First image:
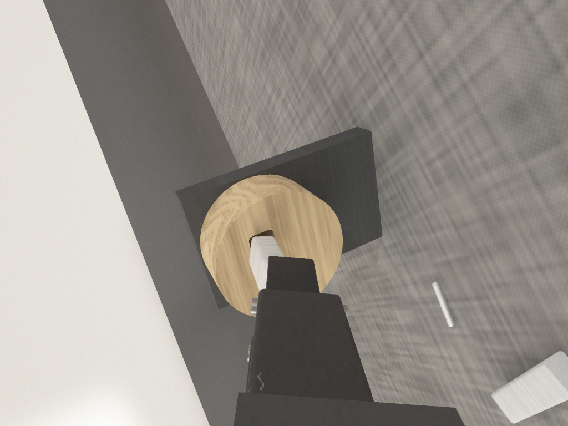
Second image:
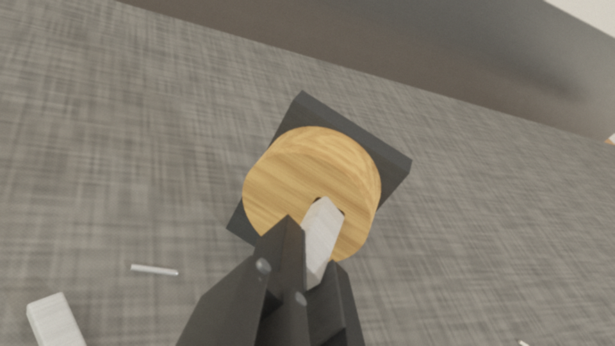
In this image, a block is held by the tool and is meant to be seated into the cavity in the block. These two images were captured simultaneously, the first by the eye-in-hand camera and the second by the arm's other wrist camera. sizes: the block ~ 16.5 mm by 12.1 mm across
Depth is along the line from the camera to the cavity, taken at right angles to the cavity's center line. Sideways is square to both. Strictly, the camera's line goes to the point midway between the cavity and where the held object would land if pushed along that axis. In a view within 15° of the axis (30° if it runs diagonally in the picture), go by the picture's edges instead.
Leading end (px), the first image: (261, 250)
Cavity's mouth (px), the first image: (264, 247)
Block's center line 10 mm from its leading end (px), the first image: (266, 260)
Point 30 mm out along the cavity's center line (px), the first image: (288, 275)
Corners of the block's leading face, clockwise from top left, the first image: (251, 236), (275, 236), (271, 263), (248, 264)
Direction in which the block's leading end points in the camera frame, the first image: [-0.26, -0.42, 0.87]
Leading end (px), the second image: (327, 212)
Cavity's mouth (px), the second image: (326, 212)
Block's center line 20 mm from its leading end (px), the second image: (318, 231)
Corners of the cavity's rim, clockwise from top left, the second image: (317, 195), (347, 213), (334, 229), (306, 211)
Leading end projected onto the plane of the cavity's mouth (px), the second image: (328, 210)
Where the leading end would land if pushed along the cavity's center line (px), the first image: (260, 249)
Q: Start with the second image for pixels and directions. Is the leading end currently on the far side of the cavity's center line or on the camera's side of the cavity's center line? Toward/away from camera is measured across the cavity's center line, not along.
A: Camera's side
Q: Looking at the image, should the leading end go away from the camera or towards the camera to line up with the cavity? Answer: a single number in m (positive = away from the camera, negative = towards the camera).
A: 0.0019
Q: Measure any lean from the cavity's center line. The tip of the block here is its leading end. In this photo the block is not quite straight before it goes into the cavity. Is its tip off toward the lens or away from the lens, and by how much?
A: Away from the lens, 9°
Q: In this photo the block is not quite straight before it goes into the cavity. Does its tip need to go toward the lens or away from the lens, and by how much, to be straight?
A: Toward the lens, 9°
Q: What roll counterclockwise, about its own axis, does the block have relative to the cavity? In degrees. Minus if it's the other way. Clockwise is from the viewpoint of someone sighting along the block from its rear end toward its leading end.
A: -19
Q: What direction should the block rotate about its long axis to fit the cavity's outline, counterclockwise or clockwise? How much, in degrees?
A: 19° counterclockwise
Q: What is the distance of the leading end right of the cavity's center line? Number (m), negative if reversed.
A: 0.0004
